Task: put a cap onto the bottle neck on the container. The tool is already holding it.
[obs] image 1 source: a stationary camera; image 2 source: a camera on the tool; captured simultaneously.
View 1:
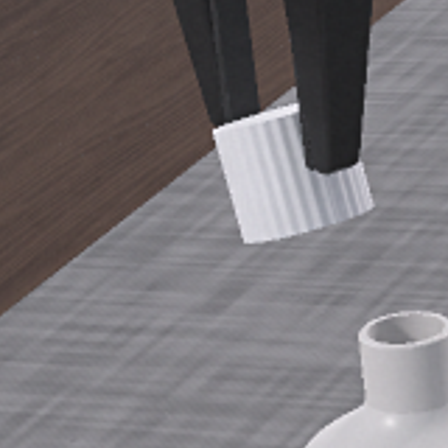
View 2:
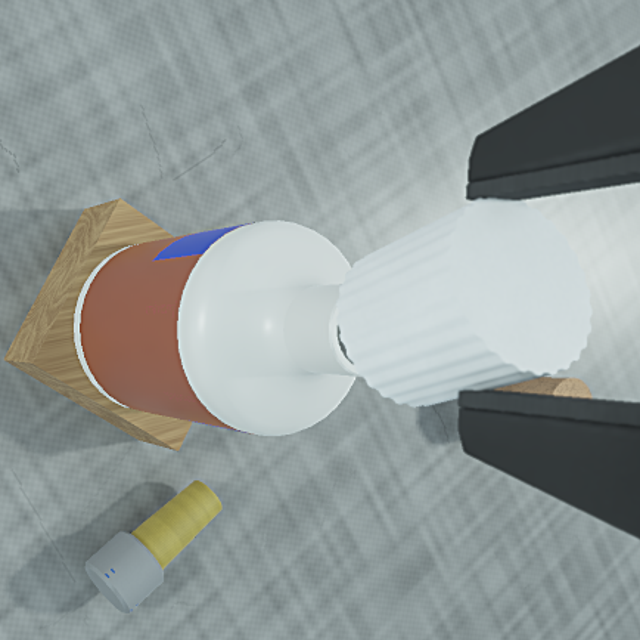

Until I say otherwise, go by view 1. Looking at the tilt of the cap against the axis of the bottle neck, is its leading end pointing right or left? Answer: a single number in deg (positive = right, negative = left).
8.9
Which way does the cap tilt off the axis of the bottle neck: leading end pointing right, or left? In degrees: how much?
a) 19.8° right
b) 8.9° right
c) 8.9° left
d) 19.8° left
b
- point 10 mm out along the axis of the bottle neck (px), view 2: (410, 330)
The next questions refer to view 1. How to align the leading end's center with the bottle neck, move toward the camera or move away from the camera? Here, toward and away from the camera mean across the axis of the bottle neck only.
away
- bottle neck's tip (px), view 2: (367, 330)
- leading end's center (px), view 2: (402, 327)
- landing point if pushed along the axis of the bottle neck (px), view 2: (290, 326)
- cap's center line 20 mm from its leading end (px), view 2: (518, 284)
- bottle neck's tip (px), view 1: (405, 328)
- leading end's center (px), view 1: (309, 224)
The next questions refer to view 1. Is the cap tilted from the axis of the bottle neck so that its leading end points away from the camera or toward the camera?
toward
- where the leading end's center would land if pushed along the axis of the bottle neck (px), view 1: (325, 356)
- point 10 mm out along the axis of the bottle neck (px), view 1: (400, 278)
